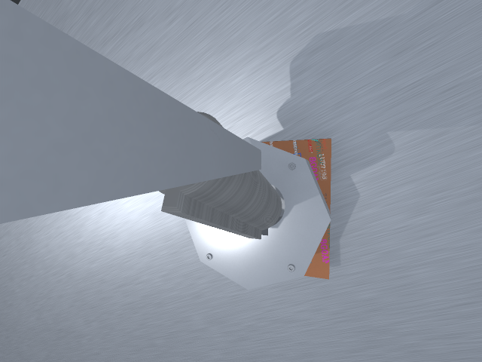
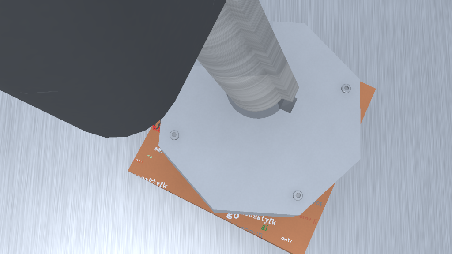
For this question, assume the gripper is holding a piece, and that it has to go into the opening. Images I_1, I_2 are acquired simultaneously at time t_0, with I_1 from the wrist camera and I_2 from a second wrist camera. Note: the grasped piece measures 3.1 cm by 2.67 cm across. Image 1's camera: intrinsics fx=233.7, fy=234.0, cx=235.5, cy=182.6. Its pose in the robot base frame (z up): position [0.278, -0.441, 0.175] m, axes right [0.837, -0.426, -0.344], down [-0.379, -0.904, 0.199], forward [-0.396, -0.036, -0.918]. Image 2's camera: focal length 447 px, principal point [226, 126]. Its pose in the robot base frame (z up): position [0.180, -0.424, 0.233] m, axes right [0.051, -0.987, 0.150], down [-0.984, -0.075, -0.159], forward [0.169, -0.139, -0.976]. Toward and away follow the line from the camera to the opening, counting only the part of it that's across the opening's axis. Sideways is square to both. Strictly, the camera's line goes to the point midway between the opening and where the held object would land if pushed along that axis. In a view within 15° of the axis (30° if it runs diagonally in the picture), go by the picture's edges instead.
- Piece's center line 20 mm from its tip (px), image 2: [245, 62]
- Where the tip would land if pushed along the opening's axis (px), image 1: [262, 205]
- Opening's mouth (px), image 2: [256, 88]
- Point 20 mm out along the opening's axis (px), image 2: [261, 73]
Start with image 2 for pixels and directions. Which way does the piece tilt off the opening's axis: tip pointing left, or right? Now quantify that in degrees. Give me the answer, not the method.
21° right
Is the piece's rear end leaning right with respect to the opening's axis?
No
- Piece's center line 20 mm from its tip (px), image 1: [246, 198]
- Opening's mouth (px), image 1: [261, 205]
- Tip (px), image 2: [258, 83]
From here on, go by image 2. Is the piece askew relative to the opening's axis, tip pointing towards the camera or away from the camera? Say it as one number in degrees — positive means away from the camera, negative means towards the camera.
0
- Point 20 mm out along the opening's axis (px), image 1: [252, 210]
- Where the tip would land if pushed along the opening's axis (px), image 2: [257, 88]
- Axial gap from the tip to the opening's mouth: 7.2 mm
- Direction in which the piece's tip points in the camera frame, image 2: [0.33, 0.31, 0.89]
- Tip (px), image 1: [258, 207]
